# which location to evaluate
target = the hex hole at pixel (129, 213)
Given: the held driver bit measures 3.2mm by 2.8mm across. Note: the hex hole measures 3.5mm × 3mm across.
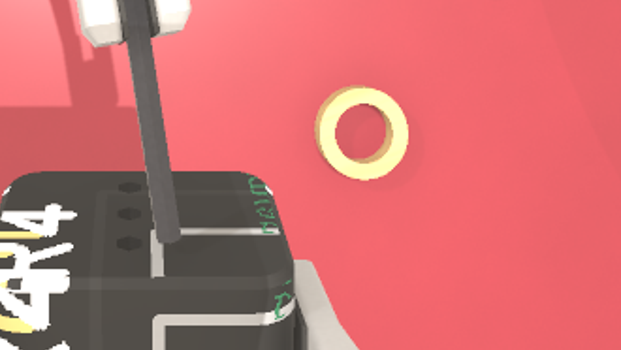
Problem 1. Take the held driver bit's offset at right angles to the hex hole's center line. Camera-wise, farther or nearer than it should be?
Nearer

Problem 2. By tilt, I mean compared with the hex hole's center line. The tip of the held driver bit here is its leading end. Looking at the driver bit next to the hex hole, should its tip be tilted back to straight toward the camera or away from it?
Its tip should be tilted back away from the camera.

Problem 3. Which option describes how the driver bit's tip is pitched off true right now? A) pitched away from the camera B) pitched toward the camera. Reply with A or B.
B

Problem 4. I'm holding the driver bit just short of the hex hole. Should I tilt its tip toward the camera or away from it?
Away from the camera.

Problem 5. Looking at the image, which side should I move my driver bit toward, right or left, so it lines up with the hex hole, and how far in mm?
Left, 4.8 mm

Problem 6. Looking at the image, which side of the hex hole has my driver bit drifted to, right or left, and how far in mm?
Right, 4.8 mm

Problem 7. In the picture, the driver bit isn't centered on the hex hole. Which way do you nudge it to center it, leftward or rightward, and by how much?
Leftward, 4.8 mm

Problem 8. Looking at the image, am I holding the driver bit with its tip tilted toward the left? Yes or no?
No
